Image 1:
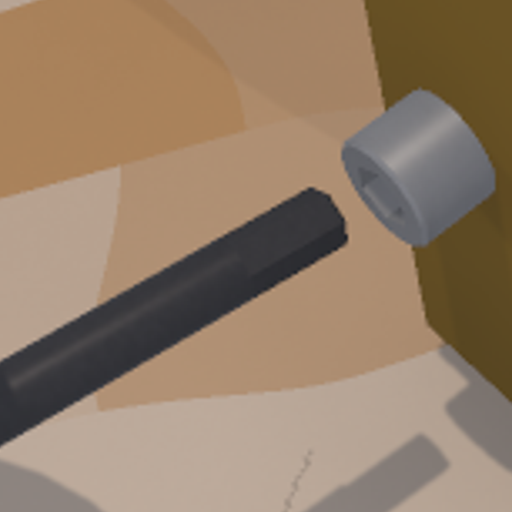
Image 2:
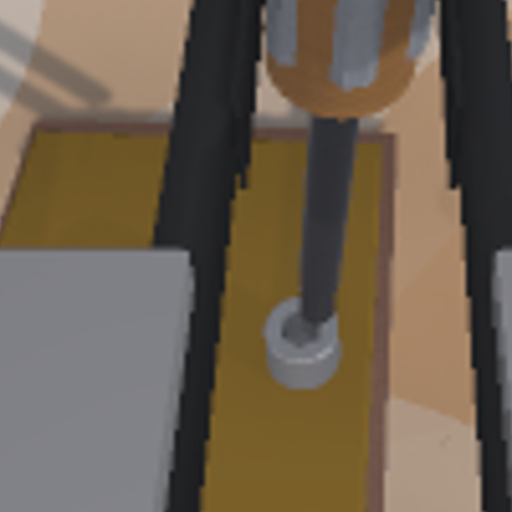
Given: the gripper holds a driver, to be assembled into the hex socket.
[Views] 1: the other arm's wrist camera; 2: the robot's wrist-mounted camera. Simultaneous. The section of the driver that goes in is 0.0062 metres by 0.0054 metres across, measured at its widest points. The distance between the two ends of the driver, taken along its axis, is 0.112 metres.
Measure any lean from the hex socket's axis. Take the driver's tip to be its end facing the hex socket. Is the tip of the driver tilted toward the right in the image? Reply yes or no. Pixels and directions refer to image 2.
no
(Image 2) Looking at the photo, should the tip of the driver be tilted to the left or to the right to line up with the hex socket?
To the right.
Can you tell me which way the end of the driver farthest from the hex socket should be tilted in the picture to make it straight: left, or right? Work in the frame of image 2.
Left
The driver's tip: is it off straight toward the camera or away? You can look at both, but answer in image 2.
Away, by 6°.
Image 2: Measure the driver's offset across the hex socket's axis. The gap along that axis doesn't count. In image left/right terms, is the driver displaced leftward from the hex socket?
No
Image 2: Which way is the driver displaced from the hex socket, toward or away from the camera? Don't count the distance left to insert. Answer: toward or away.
away
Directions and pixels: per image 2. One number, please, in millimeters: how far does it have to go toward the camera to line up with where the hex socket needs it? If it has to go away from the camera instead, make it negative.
+0.8 mm
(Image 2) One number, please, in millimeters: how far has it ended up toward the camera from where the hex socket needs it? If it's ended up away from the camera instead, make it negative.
-0.8 mm
